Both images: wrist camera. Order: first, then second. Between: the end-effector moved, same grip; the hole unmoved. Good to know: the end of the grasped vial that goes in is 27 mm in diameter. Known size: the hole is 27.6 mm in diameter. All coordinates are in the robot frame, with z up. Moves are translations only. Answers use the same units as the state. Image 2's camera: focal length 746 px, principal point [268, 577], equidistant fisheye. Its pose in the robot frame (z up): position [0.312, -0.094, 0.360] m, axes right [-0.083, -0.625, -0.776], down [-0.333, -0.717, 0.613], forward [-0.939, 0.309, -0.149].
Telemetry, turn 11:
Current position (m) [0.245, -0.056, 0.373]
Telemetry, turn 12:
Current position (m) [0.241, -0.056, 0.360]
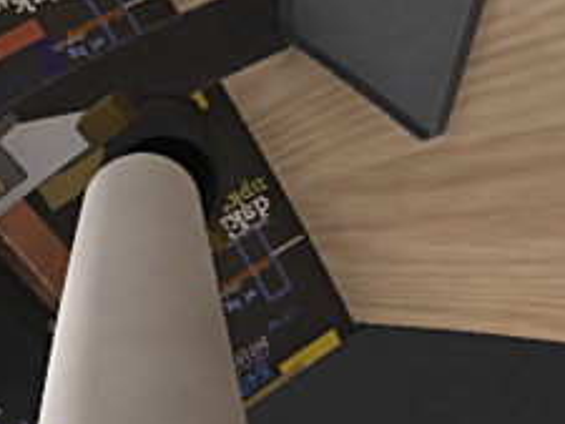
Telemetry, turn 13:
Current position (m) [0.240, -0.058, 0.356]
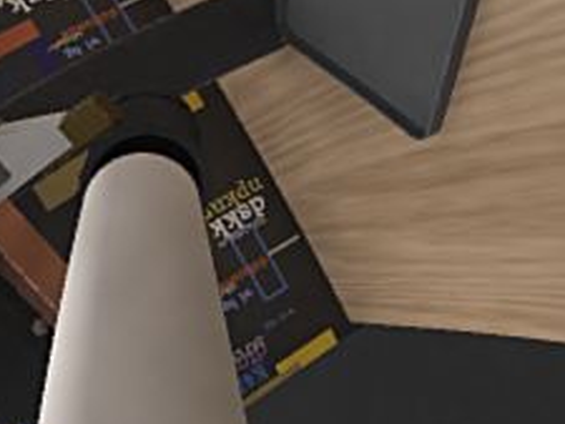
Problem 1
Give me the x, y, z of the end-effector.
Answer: [0.240, -0.058, 0.356]
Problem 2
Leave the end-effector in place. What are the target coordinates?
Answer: [0.240, -0.058, 0.356]
